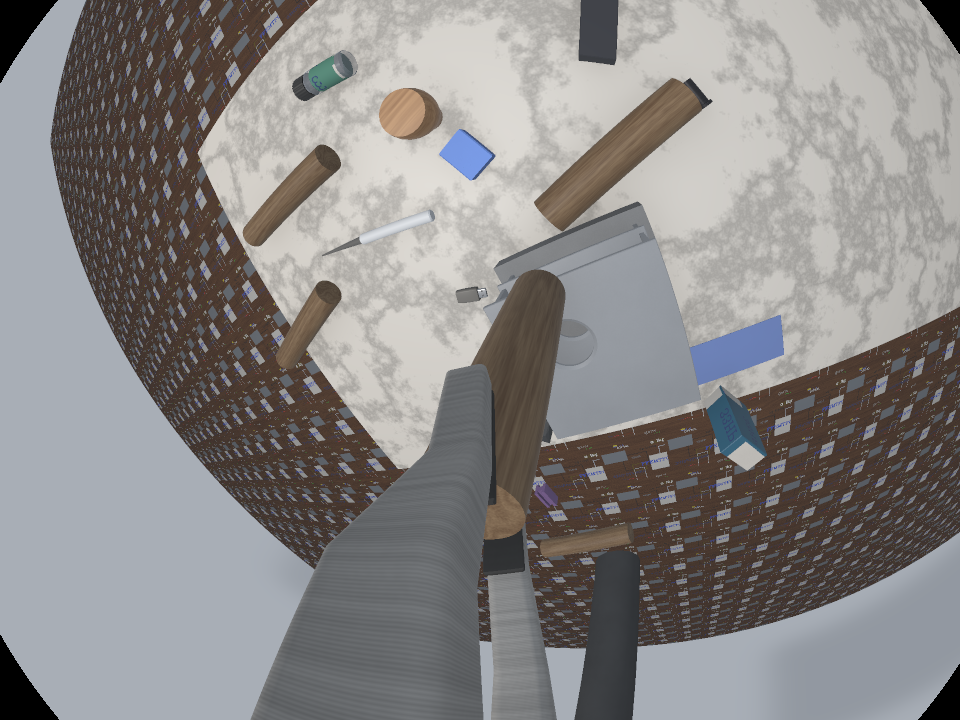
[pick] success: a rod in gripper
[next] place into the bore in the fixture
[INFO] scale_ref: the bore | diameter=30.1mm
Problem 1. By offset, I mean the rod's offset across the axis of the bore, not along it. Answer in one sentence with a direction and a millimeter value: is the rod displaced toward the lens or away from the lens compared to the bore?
It is displaced 27.5 mm toward the lens.

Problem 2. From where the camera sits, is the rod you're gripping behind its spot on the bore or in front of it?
In front

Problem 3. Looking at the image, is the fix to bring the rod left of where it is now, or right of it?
The fix is to bring it right.
